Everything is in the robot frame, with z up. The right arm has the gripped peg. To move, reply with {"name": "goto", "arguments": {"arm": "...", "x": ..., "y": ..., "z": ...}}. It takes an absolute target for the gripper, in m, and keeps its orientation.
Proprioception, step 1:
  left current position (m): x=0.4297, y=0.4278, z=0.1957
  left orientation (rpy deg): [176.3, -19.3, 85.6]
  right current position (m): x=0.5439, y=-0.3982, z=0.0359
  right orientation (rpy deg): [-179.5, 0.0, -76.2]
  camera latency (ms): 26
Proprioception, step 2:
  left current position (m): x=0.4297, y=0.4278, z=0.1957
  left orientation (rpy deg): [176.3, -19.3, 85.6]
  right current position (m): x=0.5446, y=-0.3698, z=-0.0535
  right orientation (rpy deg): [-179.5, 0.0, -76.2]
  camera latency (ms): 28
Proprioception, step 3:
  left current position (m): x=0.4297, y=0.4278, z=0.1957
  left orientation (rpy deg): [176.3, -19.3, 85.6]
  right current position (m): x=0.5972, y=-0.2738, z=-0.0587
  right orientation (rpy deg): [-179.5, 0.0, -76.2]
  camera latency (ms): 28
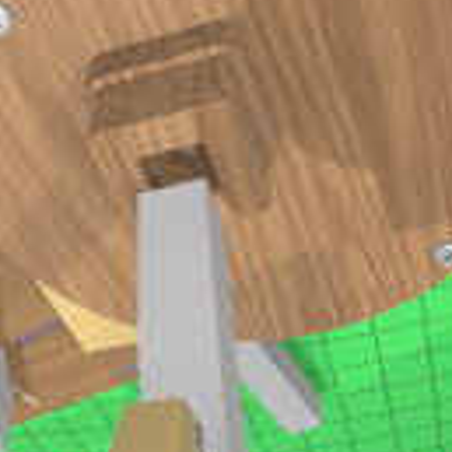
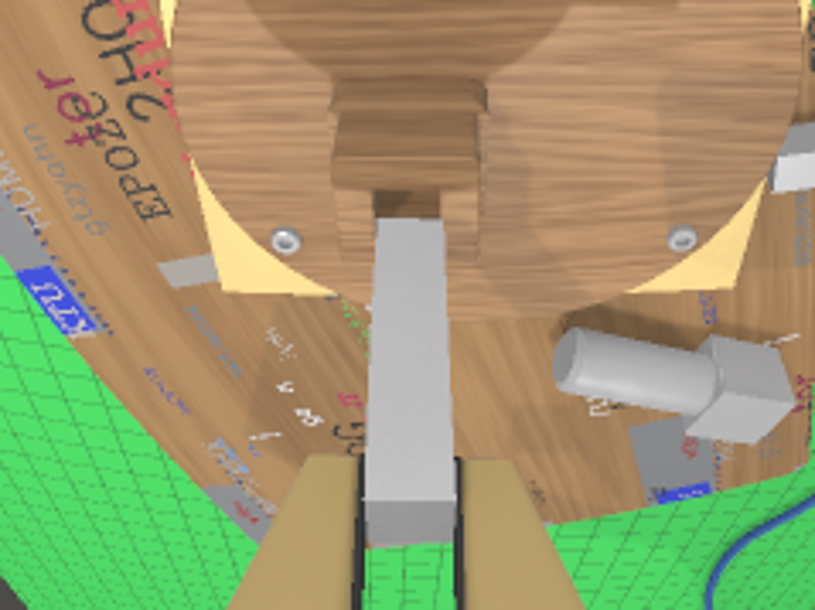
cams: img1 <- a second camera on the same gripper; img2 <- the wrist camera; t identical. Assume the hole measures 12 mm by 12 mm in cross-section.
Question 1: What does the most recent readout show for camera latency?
28 ms
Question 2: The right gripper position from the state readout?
x=0.5972, y=-0.2738, z=-0.0587
